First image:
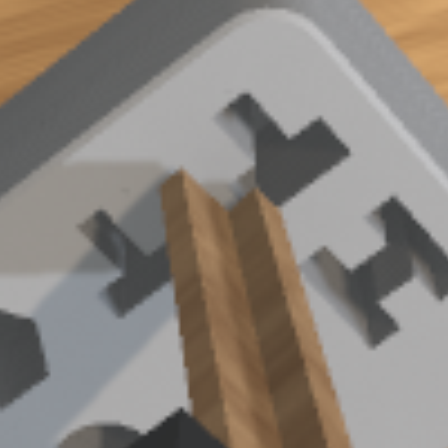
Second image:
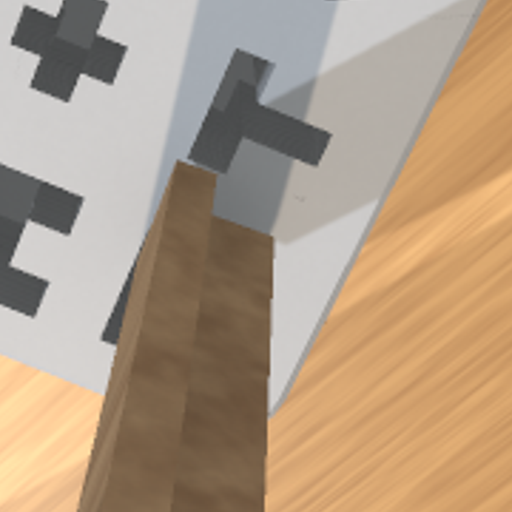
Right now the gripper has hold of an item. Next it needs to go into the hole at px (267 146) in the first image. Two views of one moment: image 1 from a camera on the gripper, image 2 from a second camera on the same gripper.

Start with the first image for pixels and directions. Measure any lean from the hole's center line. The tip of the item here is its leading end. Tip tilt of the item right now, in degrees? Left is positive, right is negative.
+5°

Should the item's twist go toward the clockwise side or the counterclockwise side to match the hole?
clockwise

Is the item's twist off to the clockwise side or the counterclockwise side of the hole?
counterclockwise

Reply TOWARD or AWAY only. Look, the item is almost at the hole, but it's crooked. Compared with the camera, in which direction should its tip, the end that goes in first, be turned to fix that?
TOWARD

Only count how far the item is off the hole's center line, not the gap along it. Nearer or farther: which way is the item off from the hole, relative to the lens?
Farther

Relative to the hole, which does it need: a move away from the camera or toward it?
toward

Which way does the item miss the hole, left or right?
left

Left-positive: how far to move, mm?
-7.6 mm

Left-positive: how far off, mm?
7.6 mm
